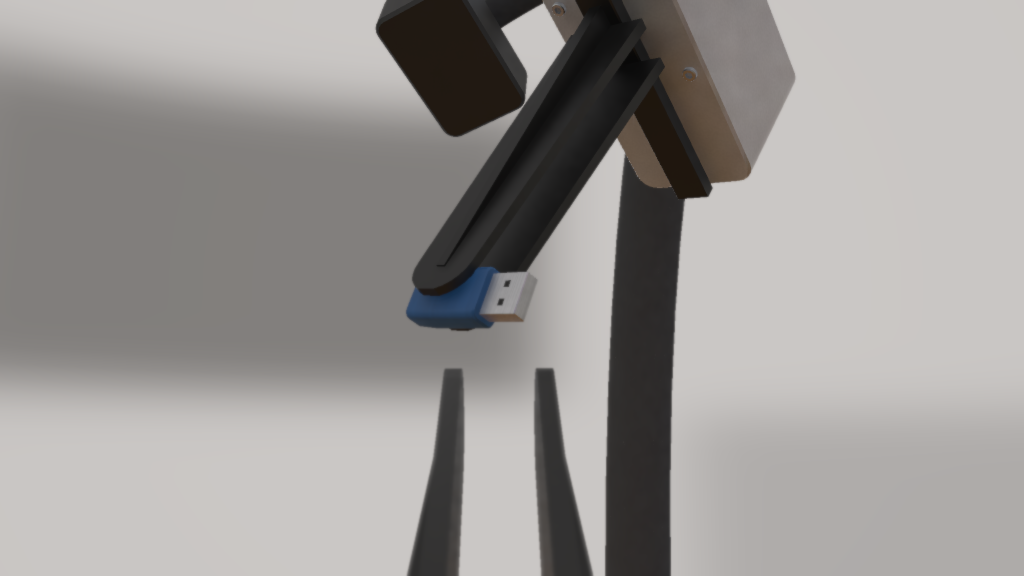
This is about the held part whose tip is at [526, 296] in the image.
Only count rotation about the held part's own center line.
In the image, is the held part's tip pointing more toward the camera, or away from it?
Toward
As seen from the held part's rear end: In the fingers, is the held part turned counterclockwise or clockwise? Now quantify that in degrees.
14.4° clockwise
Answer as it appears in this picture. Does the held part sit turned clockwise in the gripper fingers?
No
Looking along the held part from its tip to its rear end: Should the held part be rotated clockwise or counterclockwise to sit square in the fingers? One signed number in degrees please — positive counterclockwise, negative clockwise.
-14.4
